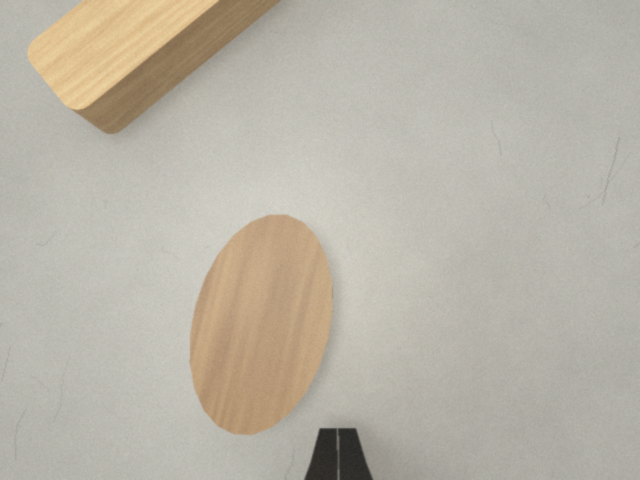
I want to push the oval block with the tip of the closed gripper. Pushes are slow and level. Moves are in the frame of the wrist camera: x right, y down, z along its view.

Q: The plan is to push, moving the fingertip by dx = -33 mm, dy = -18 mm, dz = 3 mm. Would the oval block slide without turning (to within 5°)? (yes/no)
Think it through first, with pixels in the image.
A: The push goes from [338, 453] to [223, 387].
In the image, it goes mostly left.
The center of mass is at [264, 321].
The push's line passes below the center of mass.
Pushing left, below the center of mass, turns it clockwise.
Answer: no

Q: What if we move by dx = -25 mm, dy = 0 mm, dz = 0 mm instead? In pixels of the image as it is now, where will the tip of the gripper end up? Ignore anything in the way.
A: [249, 453]
